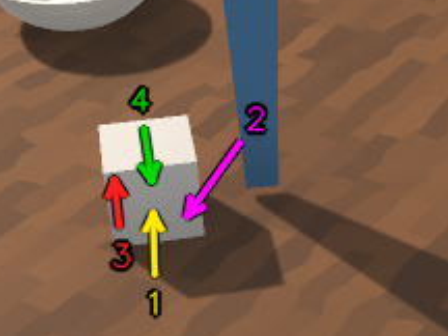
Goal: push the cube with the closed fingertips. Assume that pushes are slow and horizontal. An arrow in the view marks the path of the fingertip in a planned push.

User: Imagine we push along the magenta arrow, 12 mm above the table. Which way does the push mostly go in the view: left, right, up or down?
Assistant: down

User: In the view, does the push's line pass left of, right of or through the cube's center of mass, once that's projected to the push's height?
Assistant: Right of it

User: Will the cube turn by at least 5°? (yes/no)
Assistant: yes
